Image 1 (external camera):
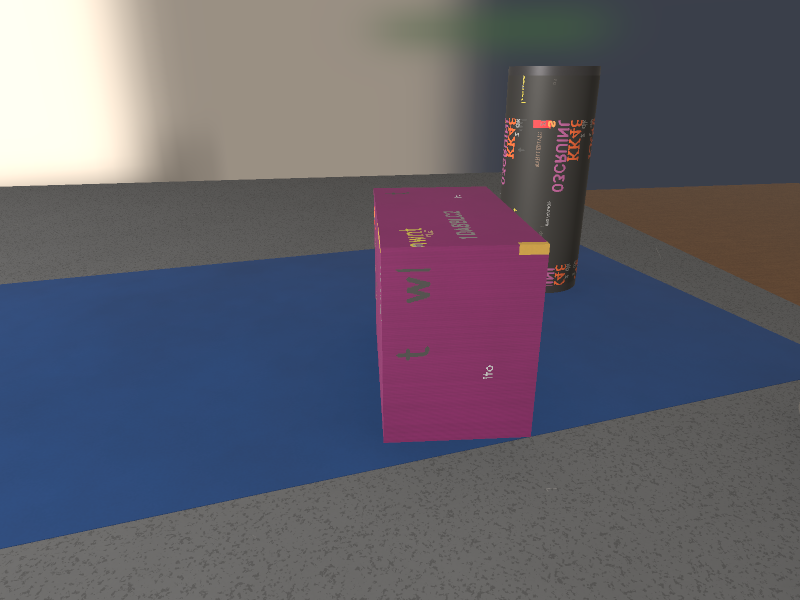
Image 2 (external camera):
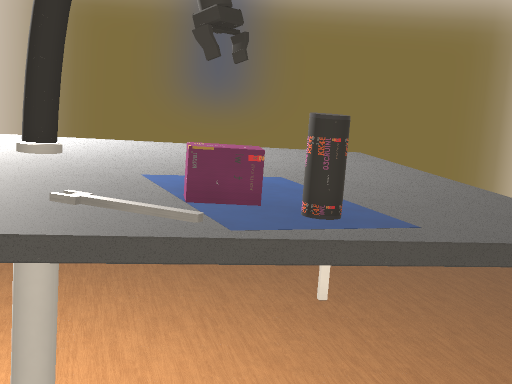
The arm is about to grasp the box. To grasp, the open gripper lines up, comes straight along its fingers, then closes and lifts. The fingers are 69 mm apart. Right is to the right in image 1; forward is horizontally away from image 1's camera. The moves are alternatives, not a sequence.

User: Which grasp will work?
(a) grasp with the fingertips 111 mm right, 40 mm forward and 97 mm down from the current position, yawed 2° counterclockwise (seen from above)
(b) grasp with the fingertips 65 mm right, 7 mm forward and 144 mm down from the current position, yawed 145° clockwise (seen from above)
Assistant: (b)

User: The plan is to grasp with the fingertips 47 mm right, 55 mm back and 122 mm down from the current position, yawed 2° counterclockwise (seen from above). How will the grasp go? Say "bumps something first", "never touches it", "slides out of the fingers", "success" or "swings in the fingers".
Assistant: slides out of the fingers

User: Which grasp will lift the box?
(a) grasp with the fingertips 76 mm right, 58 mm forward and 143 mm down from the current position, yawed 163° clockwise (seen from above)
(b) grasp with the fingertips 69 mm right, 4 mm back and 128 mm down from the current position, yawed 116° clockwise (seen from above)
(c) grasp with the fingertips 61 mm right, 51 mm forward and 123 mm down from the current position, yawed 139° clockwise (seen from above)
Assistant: (c)

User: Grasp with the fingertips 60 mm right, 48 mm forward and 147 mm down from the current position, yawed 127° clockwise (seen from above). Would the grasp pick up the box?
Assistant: Yes

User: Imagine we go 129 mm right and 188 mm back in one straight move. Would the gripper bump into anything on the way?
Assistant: No

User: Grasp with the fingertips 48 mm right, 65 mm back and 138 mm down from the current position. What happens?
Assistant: A finger catches its edge, and pushes it aside.

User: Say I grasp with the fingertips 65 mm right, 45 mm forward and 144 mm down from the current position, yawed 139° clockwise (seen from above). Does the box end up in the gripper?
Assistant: Yes.

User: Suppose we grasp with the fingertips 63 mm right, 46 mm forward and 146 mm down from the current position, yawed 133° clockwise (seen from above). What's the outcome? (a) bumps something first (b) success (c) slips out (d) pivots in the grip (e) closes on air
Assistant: b

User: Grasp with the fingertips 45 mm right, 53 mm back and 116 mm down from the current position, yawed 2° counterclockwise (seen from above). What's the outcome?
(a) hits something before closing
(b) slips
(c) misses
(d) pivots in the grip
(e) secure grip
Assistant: c

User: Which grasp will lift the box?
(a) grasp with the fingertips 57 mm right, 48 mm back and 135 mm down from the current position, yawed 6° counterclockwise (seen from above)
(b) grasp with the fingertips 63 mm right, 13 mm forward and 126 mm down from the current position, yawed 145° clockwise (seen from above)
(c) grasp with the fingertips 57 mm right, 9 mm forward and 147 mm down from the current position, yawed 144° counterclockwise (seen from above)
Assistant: (b)

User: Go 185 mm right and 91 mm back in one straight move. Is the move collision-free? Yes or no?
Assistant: Yes
